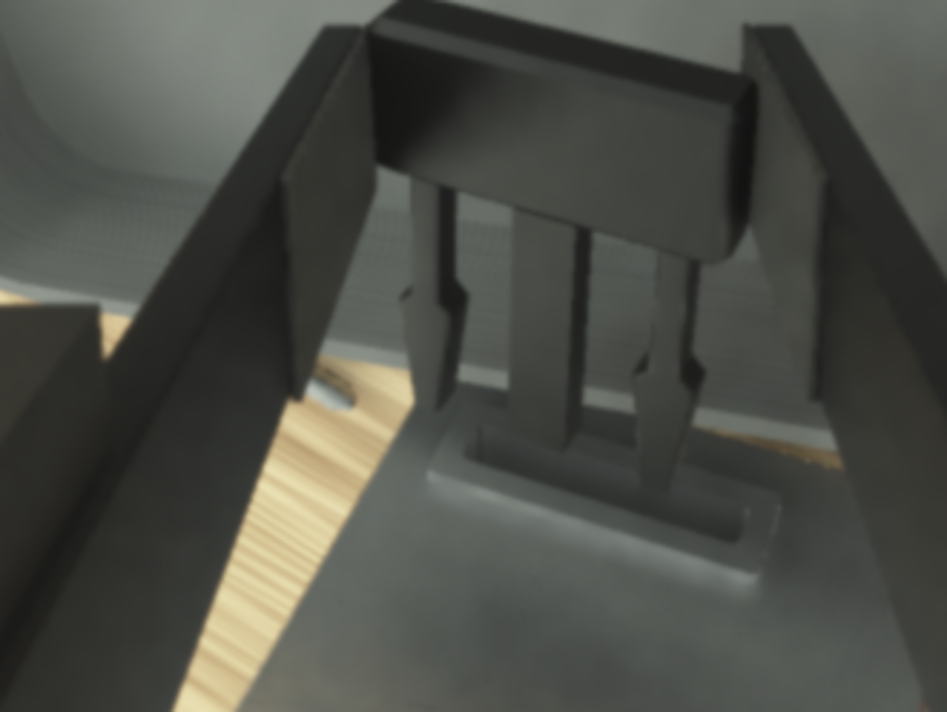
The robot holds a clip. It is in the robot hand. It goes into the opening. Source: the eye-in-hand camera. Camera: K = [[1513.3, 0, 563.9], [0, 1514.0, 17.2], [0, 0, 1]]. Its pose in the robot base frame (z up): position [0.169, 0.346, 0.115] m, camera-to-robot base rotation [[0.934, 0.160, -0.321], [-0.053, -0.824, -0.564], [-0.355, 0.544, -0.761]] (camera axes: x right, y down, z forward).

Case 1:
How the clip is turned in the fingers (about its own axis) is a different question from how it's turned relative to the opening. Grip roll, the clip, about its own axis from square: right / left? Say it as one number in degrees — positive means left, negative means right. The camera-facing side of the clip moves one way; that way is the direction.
24
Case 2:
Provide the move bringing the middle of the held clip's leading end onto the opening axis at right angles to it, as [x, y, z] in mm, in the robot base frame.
[3.6, -0.2, -6.4]
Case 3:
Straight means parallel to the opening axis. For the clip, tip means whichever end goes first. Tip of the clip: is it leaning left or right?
Left.
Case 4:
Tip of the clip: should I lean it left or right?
Right.
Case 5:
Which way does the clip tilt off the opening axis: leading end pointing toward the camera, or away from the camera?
Toward
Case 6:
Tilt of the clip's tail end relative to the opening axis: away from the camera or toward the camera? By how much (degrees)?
7 deg away
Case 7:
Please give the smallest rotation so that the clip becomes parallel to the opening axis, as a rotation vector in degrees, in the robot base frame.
[8, 0, -1]
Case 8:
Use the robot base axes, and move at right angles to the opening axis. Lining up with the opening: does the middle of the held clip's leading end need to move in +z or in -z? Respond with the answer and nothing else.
-z
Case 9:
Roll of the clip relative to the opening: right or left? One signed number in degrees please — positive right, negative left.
-3
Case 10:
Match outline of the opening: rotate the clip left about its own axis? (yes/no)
No
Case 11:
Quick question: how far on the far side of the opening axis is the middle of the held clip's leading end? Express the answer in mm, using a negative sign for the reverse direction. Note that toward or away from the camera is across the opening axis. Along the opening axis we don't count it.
-4.8
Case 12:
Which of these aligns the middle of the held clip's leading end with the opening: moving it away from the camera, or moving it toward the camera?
Away
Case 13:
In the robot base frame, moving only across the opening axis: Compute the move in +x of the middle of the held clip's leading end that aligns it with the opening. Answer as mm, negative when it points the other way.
3.6
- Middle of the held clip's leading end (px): (544, 433)
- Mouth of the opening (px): (602, 482)
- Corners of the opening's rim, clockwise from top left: (478, 422), (750, 507), (738, 546), (459, 457)
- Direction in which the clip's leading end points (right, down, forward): [-0.04, 0.88, 0.47]
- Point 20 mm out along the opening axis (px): (606, 342)
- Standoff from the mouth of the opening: 13.2 mm
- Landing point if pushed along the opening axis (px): (545, 523)
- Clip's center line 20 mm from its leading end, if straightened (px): (542, 276)
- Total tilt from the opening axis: 8 deg
